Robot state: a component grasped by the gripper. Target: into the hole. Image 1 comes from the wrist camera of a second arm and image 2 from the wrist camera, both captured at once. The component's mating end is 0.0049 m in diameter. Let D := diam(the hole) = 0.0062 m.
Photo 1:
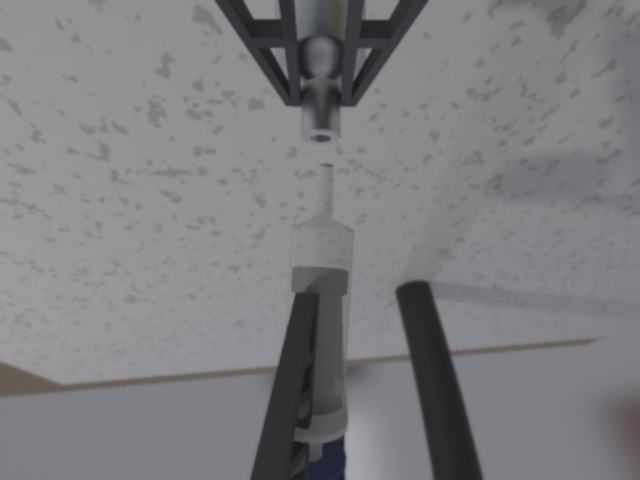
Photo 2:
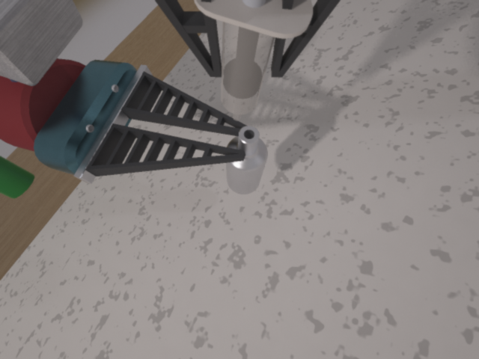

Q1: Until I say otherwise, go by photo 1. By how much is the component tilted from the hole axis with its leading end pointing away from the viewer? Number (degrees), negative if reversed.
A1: -4
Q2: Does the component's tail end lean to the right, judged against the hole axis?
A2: No
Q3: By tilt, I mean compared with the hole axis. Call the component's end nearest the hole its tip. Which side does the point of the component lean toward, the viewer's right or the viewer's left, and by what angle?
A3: The viewer's right, 4°
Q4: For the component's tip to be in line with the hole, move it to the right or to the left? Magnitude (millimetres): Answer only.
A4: Left, 1.5 mm
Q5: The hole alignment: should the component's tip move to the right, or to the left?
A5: Left
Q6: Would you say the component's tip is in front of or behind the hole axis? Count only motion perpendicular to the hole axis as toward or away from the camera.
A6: In front
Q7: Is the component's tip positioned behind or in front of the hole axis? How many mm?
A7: In front, 8.0 mm
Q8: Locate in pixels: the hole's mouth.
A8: (321, 138)
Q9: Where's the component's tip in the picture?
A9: (326, 165)
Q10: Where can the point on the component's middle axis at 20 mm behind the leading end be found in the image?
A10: (322, 239)
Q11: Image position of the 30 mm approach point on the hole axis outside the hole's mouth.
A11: (321, 240)
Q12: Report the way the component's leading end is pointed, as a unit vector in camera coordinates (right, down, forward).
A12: [0.06, -1.00, -0.01]
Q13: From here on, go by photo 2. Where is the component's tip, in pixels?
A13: (236, 117)
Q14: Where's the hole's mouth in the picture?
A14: (249, 134)
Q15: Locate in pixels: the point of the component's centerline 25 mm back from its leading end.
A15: (240, 87)
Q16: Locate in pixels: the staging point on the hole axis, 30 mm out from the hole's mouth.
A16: (253, 99)
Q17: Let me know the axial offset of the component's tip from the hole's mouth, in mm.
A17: 10.3 mm
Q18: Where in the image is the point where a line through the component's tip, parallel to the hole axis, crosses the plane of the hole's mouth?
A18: (236, 128)
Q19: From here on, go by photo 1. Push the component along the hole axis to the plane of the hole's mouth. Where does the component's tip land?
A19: (326, 127)
